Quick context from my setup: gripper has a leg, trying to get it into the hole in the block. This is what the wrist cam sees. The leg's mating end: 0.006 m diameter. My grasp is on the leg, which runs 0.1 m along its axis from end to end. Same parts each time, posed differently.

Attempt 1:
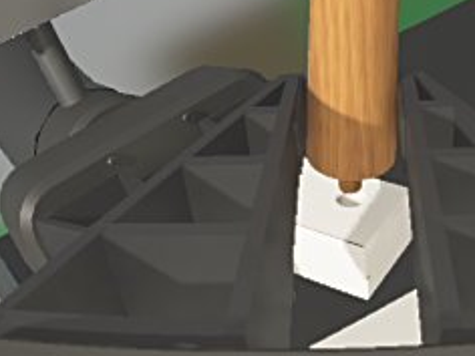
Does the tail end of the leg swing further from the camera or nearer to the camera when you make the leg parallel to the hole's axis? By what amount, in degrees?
further, 3°
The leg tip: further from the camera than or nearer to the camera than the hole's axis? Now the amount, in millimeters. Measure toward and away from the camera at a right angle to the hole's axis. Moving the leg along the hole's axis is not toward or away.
nearer, 4.8 mm
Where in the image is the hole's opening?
[350, 198]

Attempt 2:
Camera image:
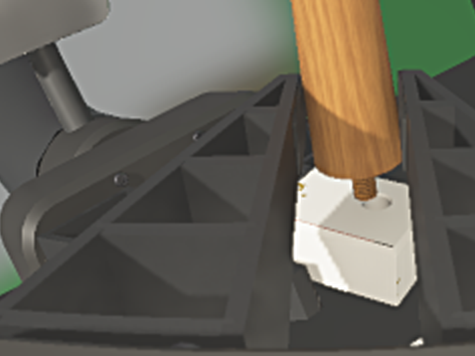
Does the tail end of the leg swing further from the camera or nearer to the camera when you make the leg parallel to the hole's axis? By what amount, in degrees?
nearer, 1°
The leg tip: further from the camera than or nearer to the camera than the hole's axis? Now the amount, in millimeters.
nearer, 1.3 mm
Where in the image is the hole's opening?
[376, 201]

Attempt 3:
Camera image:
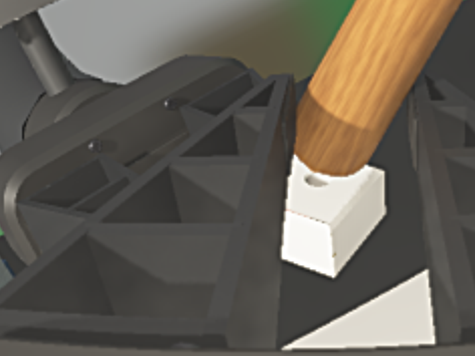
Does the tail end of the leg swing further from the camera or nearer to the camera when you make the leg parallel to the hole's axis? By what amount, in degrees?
further, 22°
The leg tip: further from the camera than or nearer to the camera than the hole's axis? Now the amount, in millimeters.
nearer, 3.7 mm
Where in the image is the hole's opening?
[318, 177]

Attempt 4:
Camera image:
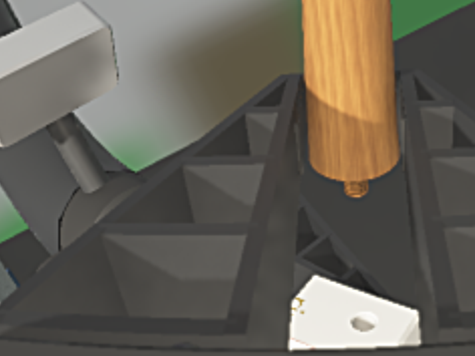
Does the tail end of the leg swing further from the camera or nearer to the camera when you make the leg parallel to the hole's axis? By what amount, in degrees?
0°
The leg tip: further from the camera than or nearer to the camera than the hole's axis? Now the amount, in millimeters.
0.0 mm
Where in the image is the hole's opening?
[364, 321]

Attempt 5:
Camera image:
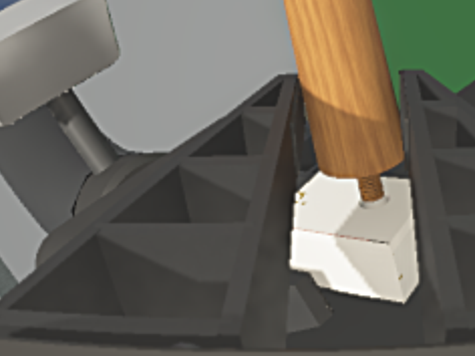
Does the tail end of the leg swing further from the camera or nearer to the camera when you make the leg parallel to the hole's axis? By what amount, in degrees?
nearer, 4°
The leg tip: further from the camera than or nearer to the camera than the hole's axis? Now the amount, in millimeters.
nearer, 1.5 mm
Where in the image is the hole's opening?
[374, 200]

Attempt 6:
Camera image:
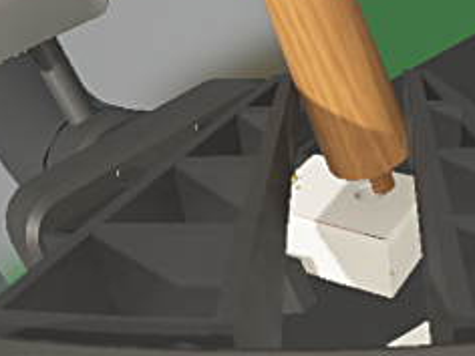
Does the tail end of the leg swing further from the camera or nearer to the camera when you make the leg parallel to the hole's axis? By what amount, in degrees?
further, 1°
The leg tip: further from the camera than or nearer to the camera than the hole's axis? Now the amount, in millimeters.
further, 0.3 mm
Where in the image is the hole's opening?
[369, 192]

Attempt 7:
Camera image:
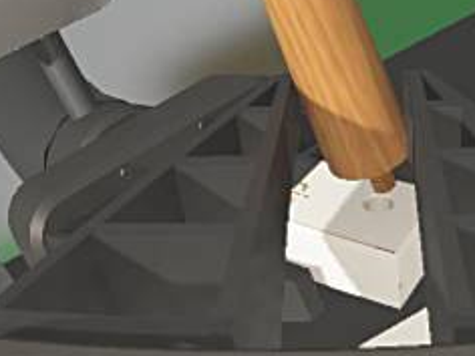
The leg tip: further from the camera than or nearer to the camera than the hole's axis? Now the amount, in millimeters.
further, 1.3 mm
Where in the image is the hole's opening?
[378, 202]

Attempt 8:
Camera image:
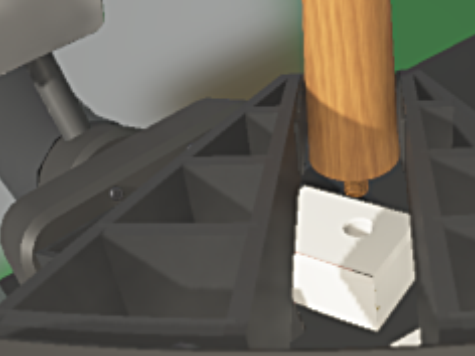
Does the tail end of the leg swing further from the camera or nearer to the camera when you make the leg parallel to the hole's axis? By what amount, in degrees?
further, 3°
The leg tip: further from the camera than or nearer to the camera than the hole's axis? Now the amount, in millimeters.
further, 2.0 mm
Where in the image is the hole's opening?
[358, 227]
